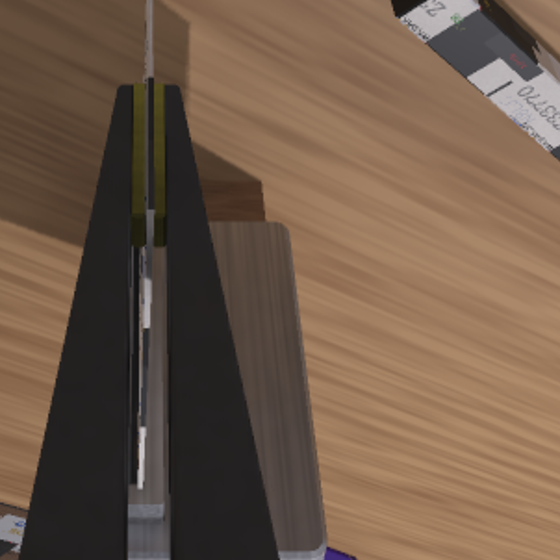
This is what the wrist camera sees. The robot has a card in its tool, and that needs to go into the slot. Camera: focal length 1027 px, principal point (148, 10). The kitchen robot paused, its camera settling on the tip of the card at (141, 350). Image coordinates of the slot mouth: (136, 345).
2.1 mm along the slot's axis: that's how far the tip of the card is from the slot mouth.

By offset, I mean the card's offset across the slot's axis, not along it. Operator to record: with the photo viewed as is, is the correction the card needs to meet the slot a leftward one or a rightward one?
Leftward
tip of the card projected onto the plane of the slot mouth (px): (141, 356)
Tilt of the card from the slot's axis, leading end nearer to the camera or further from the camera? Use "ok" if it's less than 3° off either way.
ok
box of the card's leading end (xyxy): [138, 242, 144, 480]
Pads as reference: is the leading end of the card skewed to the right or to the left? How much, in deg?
1° left
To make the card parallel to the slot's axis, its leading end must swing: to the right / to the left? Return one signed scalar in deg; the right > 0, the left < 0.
1
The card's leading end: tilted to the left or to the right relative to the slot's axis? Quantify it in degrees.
1° left
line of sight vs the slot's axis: 30°
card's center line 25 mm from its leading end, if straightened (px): (140, 279)
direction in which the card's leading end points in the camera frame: [-0.02, 0.73, 0.69]
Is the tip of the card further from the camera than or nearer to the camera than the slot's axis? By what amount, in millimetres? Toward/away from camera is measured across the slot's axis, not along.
2 mm nearer
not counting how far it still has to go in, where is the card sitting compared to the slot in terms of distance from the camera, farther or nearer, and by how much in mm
nearer, 2 mm
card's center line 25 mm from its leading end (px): (143, 283)
